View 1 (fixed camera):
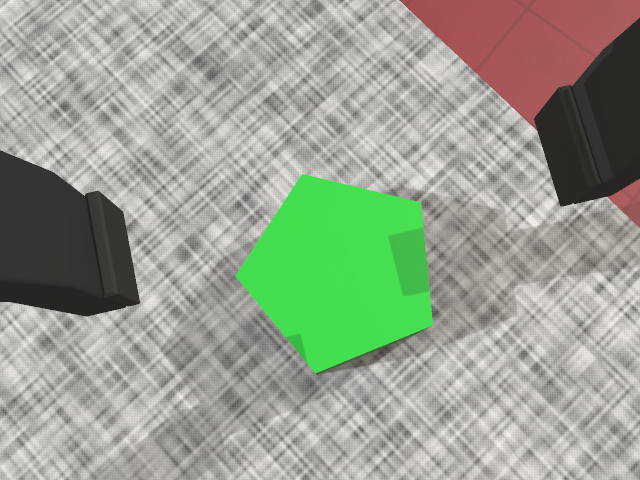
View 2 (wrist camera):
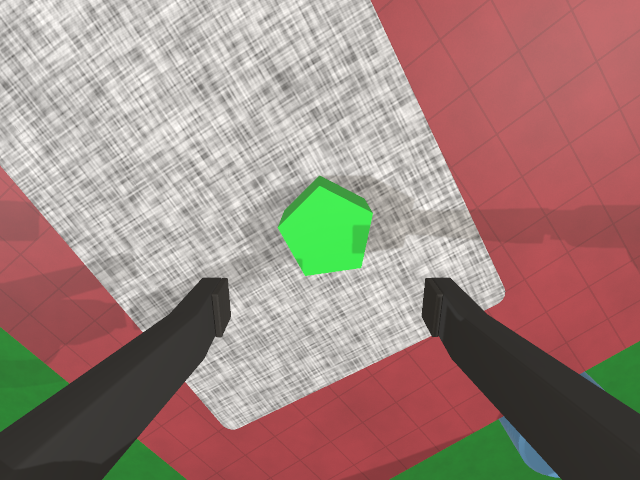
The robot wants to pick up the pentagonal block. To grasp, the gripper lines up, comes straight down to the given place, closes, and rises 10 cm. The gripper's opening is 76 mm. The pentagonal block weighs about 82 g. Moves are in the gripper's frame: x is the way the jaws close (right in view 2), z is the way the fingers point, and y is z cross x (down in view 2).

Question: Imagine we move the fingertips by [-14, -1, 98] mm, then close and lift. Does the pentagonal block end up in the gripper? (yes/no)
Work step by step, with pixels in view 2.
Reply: Open fingertips: [244, 226] and [360, 226]
Their height above the table: 23 mm
Way in: a finger hits the pentagonal block at [365, 222].
Answer: no

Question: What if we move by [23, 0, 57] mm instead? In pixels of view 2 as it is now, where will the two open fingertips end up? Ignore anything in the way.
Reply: [297, 248] and [437, 248]

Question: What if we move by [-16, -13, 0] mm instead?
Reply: [184, 266] and [383, 266]

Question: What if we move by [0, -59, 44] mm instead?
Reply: [242, 137] and [408, 137]

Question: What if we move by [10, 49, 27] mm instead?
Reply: [270, 359] and [419, 358]
